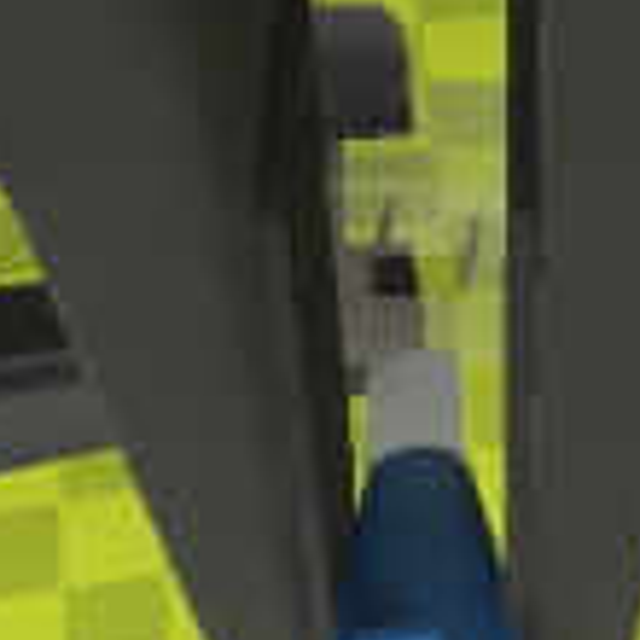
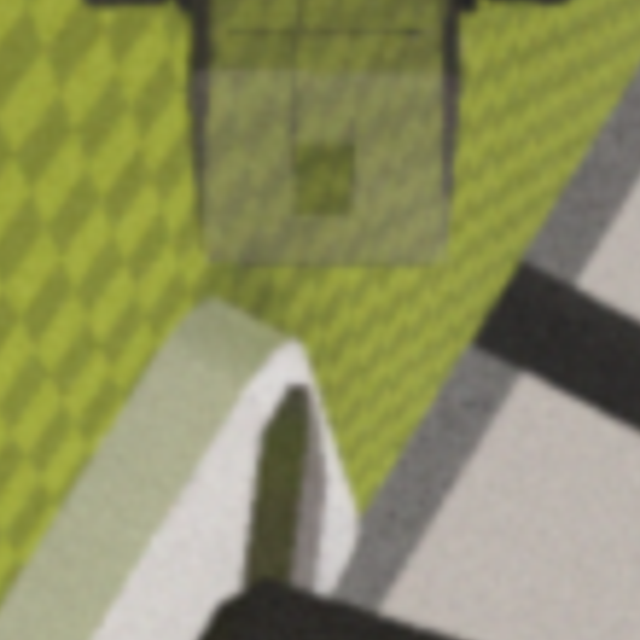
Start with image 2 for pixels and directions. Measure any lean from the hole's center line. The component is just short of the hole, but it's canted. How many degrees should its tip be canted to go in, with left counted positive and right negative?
+6°

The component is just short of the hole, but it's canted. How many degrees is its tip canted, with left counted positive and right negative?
-6°

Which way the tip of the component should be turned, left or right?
It should be turned to the left.

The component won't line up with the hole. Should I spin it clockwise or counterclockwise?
Spin it 9° clockwise.

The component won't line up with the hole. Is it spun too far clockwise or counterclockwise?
It's spun 9° too far counterclockwise.

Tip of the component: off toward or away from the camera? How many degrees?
Toward, 7°

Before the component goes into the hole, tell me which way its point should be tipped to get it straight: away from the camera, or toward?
Away

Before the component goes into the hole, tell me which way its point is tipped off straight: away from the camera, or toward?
Toward

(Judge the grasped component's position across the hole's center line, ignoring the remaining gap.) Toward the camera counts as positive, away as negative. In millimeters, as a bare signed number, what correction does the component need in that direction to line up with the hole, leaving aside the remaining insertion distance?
0.9

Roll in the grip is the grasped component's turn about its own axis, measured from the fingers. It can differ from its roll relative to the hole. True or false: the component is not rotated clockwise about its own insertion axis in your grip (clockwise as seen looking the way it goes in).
True

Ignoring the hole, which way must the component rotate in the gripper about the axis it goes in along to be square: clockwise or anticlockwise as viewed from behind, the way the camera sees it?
clockwise

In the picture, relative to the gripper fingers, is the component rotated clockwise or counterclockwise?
It's rotated counterclockwise.

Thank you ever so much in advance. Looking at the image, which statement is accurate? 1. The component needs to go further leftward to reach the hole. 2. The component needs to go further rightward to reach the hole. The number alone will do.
2

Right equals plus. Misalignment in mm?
-0.7 mm
